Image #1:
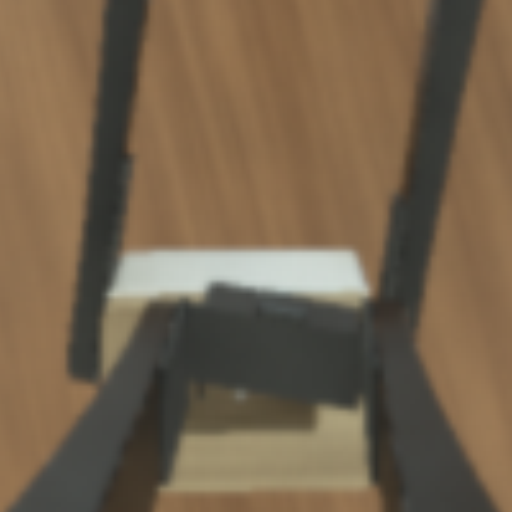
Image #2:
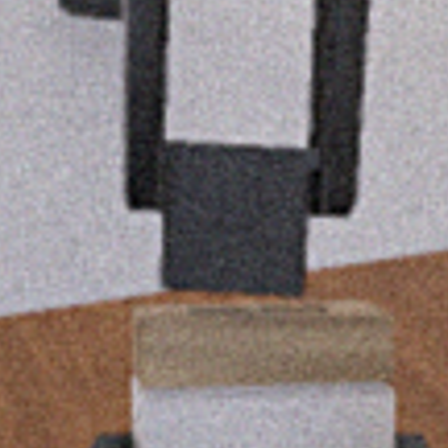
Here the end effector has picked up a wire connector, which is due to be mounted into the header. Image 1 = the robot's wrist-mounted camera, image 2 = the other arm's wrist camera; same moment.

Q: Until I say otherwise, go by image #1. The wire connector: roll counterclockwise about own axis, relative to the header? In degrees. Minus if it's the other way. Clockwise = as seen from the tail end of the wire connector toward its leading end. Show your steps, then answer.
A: Across its leading end, its midline runs from (203, 311) to (353, 338)
Matched to the header, that would run from (201, 324) to (355, 324)
So it's rolled about 11° clockwise
So: -11

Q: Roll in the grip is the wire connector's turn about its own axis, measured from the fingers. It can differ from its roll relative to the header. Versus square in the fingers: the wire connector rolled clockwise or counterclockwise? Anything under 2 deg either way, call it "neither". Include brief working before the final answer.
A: Across its leading end, its midline runs from (203, 311) to (353, 338)
Square in the fingers, that would run from (201, 324) to (355, 324)
So it's rolled about 11° clockwise
So: clockwise

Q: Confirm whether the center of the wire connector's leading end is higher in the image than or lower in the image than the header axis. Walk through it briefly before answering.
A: Leading end at (278, 324), header at (241, 399)
Gap along the axis ≈ 3.1 mm
Pushed straight in, it lands at (277, 317)
Its miss has a component of 81.8 px up in the image
Scale that way ≈ 9.4 px/mm
Offset = 81.8 / 9.4 = 8.7 mm
So: higher
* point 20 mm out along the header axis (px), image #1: (242, 460)
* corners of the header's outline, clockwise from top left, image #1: (162, 367), (318, 364), (318, 432), (163, 435)
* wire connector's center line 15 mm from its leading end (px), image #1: (273, 355)
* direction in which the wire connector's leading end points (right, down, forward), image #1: [0.01, -0.07, 1.00]
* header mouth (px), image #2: (258, 310)
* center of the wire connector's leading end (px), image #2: (233, 290)
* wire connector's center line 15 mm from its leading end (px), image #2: (240, 154)
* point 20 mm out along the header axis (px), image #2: (256, 138)
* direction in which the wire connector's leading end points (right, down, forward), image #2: [-0.05, 0.99, 0.11]
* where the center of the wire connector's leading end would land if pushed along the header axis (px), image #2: (233, 318)
